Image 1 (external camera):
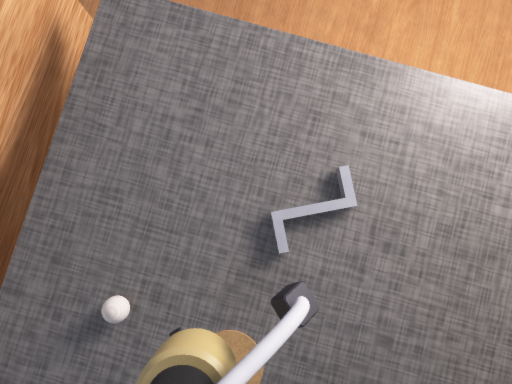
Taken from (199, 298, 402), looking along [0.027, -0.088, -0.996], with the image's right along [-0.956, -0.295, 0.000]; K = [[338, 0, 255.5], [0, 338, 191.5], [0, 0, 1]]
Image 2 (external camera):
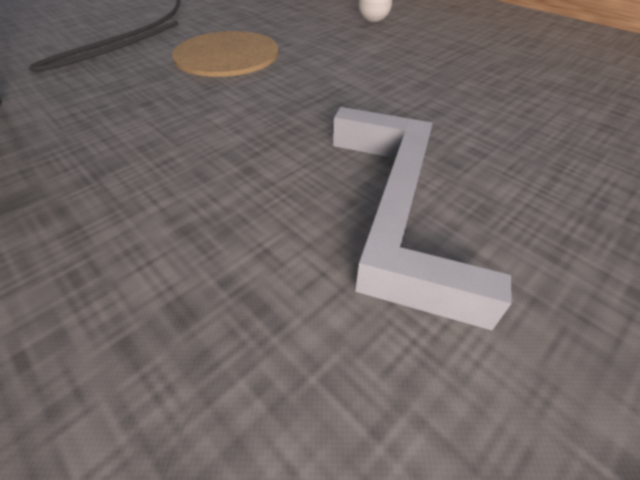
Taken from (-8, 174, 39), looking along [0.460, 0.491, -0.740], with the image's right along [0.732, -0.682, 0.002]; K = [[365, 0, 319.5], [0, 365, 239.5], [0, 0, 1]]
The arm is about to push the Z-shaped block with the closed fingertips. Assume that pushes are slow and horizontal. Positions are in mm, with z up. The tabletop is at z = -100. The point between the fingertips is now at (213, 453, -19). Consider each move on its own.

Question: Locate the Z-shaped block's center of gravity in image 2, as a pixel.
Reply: (399, 194)

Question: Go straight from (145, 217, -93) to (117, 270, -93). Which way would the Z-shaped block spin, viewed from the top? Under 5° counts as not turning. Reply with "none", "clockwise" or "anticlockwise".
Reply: none

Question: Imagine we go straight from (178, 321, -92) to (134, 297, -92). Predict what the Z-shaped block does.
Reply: It slides, and turns counterclockwise by about 15° (seen from above).

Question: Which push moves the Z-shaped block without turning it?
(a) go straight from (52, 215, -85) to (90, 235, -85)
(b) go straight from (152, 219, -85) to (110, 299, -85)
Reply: (a)
